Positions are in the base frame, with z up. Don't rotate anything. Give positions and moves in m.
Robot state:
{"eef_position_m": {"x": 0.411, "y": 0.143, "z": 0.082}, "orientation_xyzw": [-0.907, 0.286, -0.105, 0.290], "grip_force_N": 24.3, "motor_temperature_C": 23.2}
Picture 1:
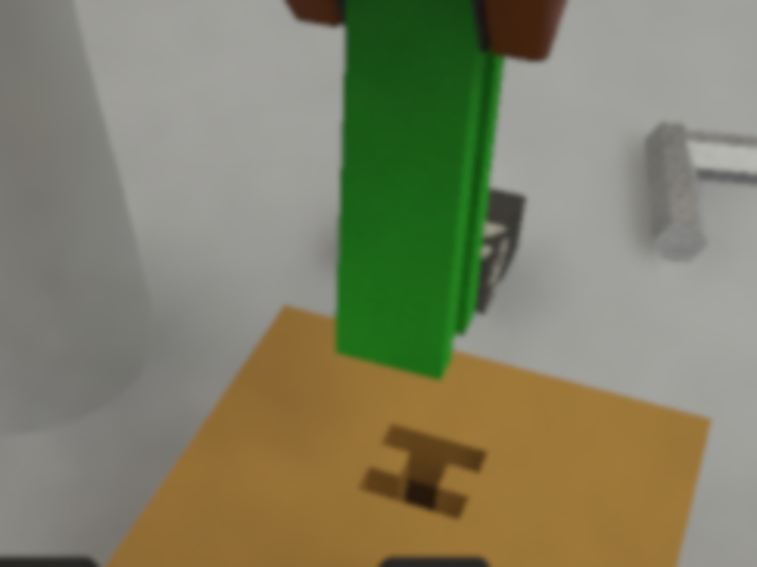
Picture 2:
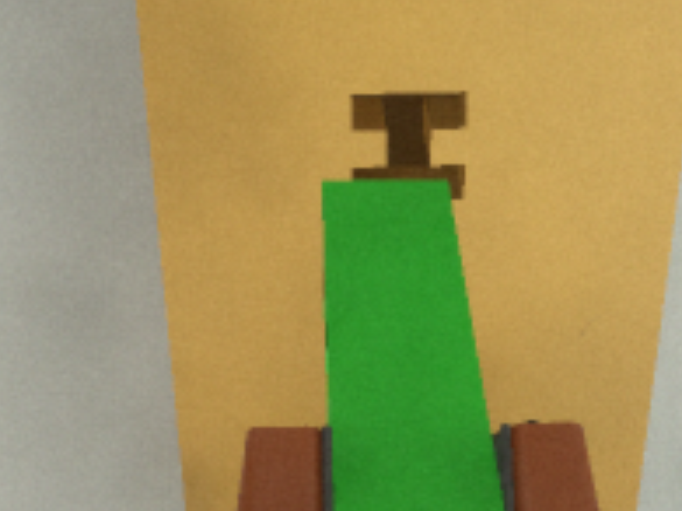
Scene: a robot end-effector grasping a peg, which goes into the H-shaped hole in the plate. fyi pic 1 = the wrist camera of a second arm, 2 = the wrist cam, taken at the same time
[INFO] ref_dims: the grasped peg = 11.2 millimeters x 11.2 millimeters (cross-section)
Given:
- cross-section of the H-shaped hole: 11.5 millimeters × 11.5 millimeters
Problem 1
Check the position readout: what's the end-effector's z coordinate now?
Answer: 0.082
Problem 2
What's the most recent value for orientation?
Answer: [-0.907, 0.286, -0.105, 0.290]
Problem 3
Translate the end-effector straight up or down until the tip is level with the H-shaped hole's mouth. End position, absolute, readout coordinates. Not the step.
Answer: {"x": 0.411, "y": 0.143, "z": 0.064}
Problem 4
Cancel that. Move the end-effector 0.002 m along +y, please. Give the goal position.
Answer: {"x": 0.411, "y": 0.145, "z": 0.082}
